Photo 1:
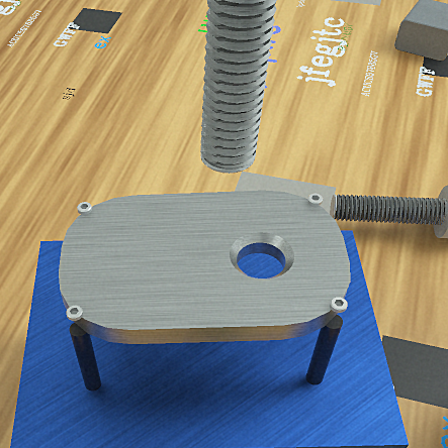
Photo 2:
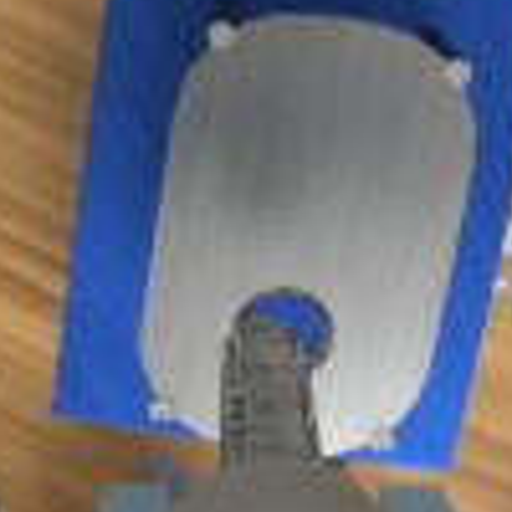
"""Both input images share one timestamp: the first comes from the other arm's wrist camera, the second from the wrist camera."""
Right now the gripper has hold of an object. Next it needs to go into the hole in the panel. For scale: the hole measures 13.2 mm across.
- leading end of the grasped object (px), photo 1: [227, 157]
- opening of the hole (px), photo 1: [261, 255]
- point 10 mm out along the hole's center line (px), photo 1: [265, 227]
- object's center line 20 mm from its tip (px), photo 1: [236, 64]
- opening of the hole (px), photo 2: [283, 334]
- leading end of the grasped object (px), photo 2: [264, 353]
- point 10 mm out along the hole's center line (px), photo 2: [284, 358]
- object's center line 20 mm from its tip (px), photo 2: [268, 421]
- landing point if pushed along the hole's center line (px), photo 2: [263, 267]
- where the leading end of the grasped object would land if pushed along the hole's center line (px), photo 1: [220, 271]
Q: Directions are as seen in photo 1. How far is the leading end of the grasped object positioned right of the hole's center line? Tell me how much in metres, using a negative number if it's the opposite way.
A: -0.0104
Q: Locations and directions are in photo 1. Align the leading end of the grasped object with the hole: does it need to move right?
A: yes
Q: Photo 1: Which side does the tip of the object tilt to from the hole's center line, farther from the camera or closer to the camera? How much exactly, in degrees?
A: 1° closer
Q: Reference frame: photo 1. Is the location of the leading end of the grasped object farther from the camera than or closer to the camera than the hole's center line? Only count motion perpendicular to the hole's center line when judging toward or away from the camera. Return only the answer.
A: closer
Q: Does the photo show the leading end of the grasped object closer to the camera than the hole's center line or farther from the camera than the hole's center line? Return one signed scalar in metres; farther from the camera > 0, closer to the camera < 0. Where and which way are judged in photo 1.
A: -0.0070
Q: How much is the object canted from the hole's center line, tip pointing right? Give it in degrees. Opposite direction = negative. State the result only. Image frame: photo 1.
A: -1
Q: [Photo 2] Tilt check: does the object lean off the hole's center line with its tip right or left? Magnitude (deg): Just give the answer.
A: 1° left
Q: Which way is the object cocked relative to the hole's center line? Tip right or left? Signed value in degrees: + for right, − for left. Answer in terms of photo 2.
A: -1
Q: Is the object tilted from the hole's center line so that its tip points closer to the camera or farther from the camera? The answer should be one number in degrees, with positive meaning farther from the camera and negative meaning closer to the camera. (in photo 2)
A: -2
